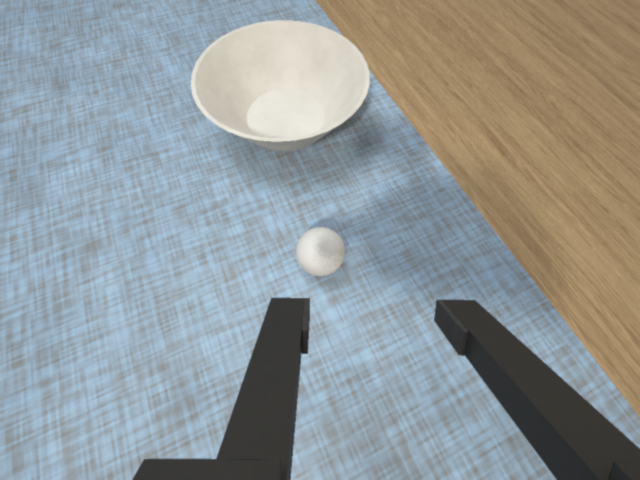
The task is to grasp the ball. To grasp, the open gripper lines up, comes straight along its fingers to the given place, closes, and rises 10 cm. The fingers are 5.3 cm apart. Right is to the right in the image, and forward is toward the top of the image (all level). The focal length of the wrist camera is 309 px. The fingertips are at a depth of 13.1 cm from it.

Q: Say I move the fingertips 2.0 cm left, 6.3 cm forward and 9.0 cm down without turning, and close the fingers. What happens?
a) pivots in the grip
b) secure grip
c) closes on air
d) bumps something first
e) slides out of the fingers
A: b
